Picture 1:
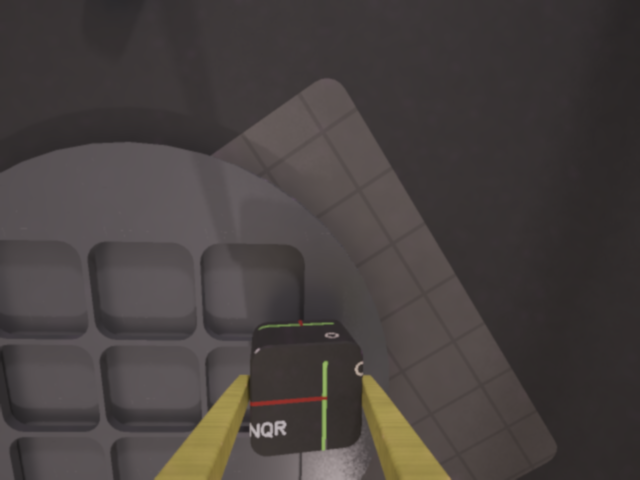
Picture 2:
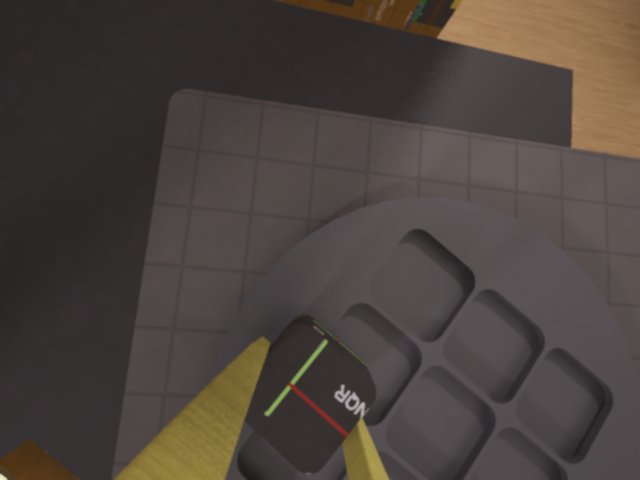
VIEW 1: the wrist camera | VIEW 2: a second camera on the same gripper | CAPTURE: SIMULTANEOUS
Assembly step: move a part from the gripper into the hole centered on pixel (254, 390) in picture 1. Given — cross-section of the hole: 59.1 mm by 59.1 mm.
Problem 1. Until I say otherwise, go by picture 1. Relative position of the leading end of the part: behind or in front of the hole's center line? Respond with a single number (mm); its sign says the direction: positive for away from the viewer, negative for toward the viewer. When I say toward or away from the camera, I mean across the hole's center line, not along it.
-29
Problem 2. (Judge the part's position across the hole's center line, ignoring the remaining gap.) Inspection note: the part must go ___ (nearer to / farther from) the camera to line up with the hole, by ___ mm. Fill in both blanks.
Farther from, 29 mm
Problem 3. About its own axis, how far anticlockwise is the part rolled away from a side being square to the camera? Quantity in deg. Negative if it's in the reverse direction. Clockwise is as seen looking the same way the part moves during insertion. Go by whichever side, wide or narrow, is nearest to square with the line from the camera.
-14.0
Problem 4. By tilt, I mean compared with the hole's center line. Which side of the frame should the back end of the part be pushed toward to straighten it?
Left
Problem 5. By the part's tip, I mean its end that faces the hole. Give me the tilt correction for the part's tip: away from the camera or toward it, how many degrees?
Toward the camera, 8.0°
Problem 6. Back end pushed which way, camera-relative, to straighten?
Away from the camera.
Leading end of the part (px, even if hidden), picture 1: (299, 365)
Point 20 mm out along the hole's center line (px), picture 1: (248, 414)
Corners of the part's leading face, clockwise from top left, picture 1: (253, 323), (343, 319), (342, 404), (254, 412)
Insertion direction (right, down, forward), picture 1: [-0.02, -0.19, 0.98]
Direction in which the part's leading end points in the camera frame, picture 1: [-0.16, -0.07, 0.98]
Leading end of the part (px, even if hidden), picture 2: (308, 374)
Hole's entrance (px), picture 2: (365, 363)
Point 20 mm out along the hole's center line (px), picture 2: (376, 372)
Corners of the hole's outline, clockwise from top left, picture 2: (358, 295), (429, 354), (373, 434), (298, 372)
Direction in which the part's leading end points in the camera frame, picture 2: [0.05, 0.12, 0.99]
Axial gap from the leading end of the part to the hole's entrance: 12 mm
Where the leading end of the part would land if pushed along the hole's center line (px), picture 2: (306, 368)
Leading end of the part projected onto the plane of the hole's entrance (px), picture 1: (300, 353)
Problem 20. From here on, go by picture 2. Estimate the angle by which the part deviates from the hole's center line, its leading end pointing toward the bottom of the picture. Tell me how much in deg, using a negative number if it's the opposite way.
-0.1
